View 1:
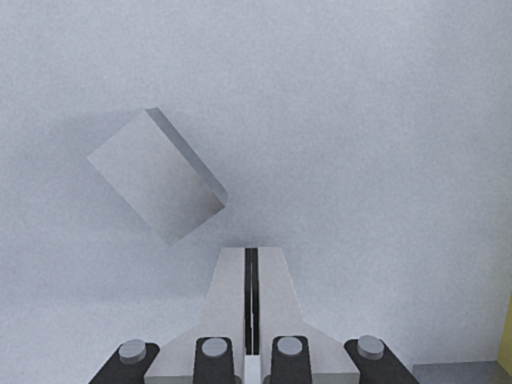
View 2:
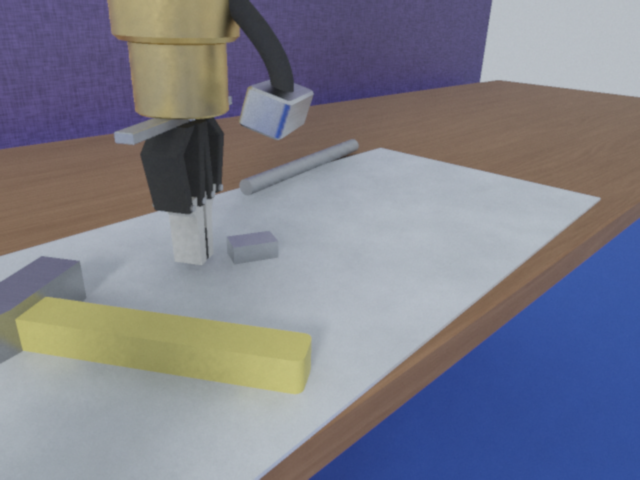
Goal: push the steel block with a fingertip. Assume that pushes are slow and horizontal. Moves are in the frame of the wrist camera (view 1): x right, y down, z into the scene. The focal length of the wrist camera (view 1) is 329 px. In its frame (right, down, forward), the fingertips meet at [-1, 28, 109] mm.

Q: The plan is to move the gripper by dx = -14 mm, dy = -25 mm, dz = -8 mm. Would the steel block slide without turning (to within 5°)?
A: No.

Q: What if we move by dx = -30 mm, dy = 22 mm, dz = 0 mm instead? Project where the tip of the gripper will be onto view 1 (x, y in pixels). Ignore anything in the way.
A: [162, 342]
